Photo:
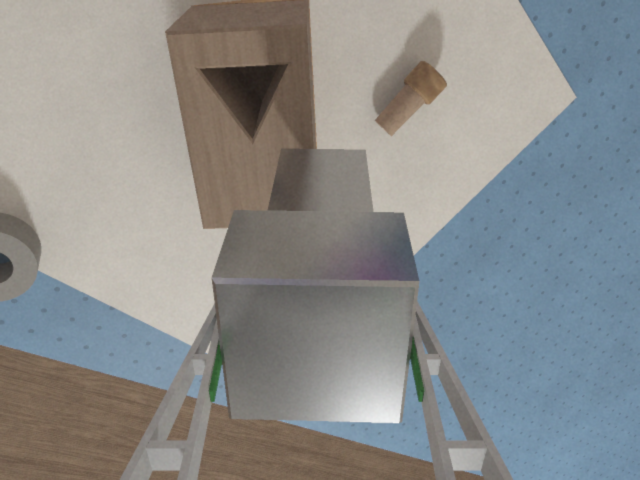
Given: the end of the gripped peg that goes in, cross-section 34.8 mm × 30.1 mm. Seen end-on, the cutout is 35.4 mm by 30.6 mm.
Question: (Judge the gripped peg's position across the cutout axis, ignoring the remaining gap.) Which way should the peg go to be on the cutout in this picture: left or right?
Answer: left
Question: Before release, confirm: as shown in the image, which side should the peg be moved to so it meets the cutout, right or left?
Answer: Left
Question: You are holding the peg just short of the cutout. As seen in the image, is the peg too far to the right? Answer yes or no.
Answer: Yes
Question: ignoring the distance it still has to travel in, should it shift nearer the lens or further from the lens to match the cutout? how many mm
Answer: nearer the lens, 25.6 mm
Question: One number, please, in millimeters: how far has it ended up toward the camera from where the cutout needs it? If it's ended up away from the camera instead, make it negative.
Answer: -25.6 mm
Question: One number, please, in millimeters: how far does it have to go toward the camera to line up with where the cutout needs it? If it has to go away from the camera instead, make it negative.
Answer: +25.6 mm
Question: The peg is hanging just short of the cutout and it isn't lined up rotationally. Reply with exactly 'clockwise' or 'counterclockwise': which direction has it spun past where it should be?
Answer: clockwise
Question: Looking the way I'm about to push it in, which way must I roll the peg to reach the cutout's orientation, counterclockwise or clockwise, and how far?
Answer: Counterclockwise, 3°.
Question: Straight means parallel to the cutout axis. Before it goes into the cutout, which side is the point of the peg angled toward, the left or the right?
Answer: It's angled toward the right.
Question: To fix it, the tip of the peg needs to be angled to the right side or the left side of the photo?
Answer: It needs to be angled to the left side.
